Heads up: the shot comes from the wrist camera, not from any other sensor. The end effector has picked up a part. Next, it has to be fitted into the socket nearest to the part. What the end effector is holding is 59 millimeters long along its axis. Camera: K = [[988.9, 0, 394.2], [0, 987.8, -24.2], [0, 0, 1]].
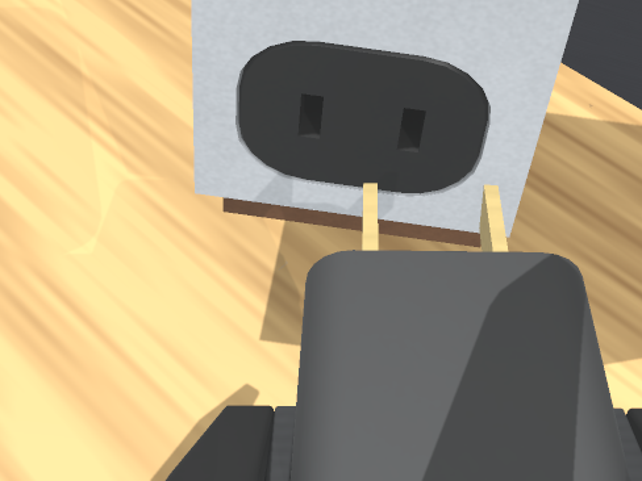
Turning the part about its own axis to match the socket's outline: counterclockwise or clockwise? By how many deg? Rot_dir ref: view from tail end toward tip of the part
clockwise, 5 degrees
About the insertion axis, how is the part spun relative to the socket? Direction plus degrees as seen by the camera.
CCW 5°
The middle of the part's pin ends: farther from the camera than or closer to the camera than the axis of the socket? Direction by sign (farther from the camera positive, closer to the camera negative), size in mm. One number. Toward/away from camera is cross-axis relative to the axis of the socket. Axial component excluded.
-6.6
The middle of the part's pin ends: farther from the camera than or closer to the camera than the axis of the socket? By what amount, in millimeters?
closer, 6.6 mm
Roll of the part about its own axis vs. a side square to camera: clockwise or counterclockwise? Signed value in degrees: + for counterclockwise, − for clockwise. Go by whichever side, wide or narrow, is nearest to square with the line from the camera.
-6
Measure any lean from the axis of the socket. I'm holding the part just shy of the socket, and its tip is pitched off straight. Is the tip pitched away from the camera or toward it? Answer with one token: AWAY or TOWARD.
AWAY
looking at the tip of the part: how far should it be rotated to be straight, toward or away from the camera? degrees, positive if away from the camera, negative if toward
-7°
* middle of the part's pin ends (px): [429, 203]
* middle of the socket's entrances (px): [360, 123]
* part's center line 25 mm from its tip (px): [443, 410]
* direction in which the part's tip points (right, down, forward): [-0.02, -0.51, 0.86]
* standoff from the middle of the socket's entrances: 16.9 mm
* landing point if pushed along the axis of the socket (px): [436, 93]
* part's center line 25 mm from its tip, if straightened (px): [413, 429]
